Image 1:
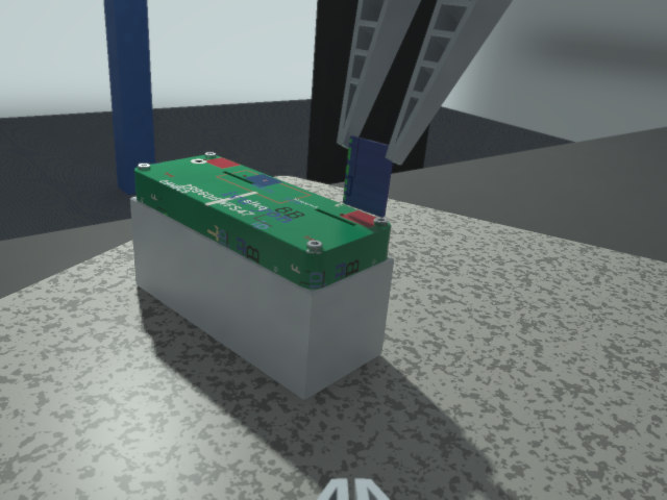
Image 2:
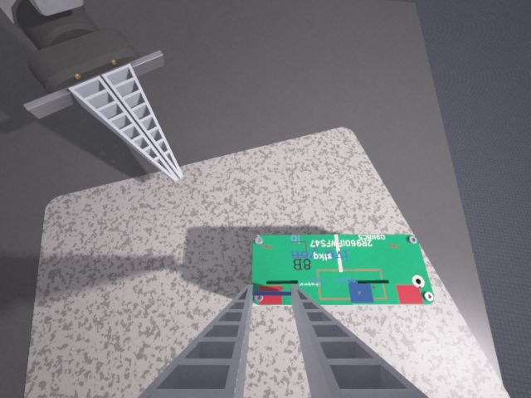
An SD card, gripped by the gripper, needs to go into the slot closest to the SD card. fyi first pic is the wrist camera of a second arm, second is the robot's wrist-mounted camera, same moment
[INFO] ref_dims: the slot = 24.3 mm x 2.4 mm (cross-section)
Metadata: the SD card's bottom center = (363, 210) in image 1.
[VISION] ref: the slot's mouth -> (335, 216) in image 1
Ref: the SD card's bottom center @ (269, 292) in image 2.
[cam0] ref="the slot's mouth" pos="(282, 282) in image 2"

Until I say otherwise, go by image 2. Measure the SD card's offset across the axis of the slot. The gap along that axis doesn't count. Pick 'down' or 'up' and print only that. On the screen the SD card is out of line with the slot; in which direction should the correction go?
up
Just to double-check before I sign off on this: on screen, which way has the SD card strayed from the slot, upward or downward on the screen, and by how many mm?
Downward, 8 mm
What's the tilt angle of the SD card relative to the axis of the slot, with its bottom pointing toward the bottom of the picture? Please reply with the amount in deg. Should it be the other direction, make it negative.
-3
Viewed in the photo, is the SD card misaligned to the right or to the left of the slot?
Left
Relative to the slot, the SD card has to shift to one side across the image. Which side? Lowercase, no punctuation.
right
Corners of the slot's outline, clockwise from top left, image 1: (314, 209), (318, 208), (356, 224), (353, 225)
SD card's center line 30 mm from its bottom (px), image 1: (371, 145)
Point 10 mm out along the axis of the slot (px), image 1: (337, 196)
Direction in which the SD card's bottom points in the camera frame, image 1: [-0.10, 0.93, 0.36]
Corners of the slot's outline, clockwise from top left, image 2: (266, 280), (297, 280), (297, 283), (266, 283)
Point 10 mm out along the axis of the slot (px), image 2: (283, 280)
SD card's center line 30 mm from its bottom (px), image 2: (271, 293)
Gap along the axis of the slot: 5 mm
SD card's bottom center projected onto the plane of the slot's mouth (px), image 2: (269, 293)
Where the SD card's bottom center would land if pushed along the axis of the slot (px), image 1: (362, 219)
